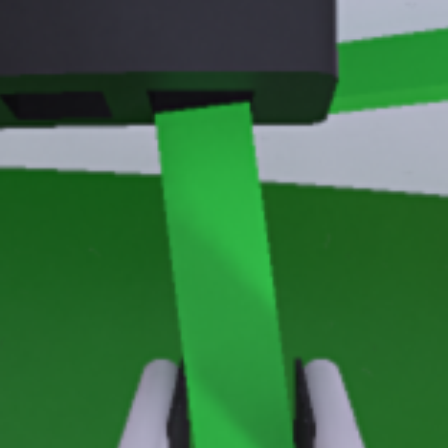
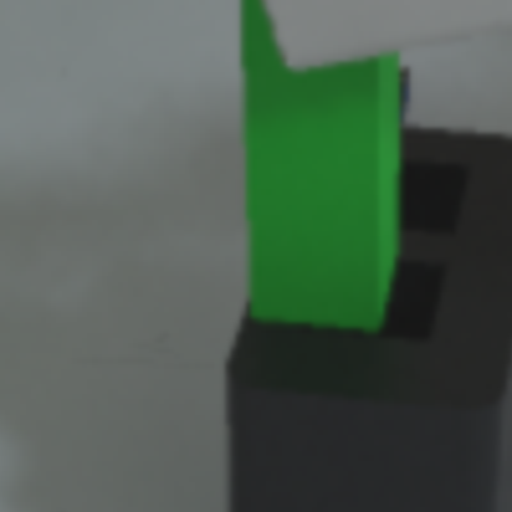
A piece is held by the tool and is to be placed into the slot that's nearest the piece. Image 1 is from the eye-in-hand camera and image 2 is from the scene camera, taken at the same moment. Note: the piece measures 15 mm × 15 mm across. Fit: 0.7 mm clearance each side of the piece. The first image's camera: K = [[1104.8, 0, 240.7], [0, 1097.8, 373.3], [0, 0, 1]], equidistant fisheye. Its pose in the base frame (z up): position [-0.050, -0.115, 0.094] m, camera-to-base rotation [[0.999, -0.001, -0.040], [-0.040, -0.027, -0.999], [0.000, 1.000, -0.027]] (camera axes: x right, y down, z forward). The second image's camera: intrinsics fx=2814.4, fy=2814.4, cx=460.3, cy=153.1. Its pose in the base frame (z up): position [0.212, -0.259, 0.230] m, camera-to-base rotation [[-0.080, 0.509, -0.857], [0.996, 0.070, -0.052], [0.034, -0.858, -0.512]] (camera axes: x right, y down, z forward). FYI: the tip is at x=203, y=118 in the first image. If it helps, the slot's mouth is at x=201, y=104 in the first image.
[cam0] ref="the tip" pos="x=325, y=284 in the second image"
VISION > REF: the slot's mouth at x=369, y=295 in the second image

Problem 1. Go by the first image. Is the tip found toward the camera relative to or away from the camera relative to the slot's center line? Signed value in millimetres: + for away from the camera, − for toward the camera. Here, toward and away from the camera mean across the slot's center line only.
5.3
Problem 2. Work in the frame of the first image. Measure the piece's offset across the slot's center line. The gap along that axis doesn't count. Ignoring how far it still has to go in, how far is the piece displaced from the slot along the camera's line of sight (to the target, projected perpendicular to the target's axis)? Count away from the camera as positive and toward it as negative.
+5.3 mm
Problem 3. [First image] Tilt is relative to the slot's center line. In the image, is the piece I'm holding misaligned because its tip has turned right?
No
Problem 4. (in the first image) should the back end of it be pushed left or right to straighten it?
left
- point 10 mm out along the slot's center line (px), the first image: x=201, y=164
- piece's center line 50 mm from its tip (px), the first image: x=241, y=420
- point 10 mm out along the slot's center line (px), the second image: x=371, y=223
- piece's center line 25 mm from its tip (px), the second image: x=323, y=114
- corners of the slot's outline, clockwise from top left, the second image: x=312, y=251, x=447, y=264, x=429, y=341, x=288, y=327
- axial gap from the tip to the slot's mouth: 1.1 mm
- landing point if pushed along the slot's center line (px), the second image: x=324, y=291
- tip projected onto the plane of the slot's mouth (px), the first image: x=203, y=112
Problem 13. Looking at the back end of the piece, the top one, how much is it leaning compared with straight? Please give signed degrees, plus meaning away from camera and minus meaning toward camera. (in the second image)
-7°
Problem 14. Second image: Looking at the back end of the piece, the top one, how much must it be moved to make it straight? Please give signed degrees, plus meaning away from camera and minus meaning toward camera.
+7°
